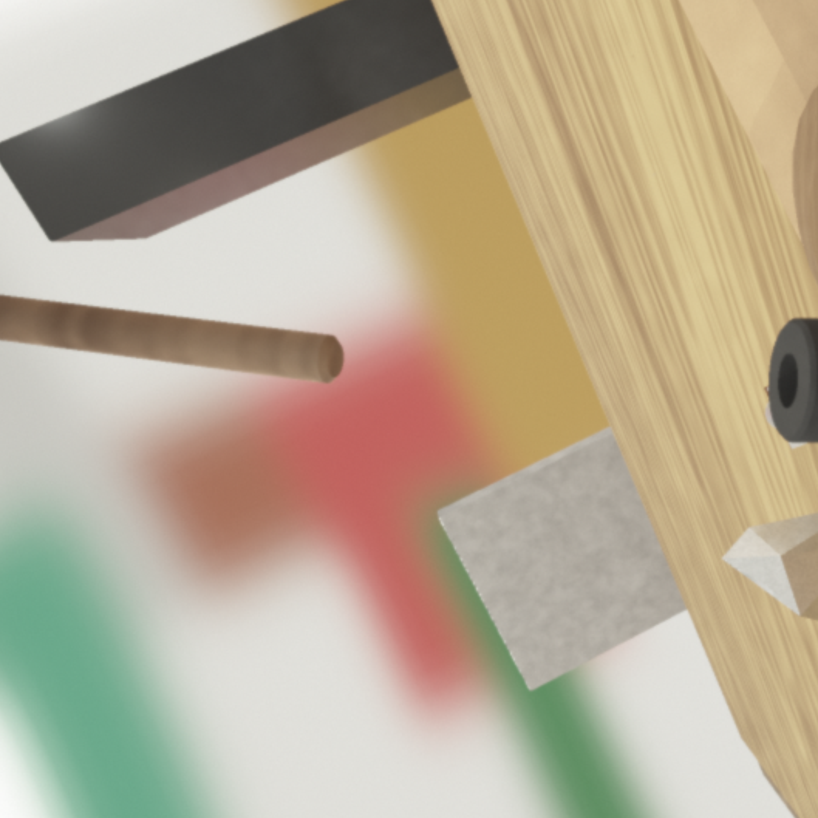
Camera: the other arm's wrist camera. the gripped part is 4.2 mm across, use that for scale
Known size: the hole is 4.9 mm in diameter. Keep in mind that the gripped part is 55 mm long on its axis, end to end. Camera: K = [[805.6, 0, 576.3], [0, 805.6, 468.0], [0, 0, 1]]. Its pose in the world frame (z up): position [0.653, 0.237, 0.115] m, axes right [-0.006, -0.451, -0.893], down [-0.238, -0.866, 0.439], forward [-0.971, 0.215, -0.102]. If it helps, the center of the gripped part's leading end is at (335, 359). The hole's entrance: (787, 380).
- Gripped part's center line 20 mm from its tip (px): (126, 333)
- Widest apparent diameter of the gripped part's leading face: 36 px
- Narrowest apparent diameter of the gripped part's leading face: 16 px
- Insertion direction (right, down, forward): [0.99, 0.00, 0.10]
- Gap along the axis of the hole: 39.1 mm
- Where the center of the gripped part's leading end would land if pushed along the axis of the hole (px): (780, 366)
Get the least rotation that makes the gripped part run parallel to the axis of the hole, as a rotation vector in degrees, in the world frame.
[11, 11, -6]
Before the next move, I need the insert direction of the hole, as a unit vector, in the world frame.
[-0.11, -0.43, -0.90]
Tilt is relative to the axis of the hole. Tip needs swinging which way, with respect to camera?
Away from the camera.
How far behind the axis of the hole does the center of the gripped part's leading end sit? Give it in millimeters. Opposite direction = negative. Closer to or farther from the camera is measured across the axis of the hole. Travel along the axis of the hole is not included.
1.9
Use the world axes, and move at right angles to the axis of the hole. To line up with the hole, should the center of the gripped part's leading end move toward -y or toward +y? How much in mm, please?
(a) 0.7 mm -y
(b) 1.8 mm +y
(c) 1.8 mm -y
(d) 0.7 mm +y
c
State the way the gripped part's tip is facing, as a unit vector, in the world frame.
[0.11, -0.59, -0.80]
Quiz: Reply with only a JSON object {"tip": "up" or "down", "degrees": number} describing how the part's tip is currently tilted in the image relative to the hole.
{"tip": "down", "degrees": 6}
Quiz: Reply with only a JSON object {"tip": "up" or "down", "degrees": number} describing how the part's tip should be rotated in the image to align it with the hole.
{"tip": "up", "degrees": 6}
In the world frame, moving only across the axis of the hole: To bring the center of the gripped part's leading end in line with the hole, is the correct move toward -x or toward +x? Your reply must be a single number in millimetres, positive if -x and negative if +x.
-1.3
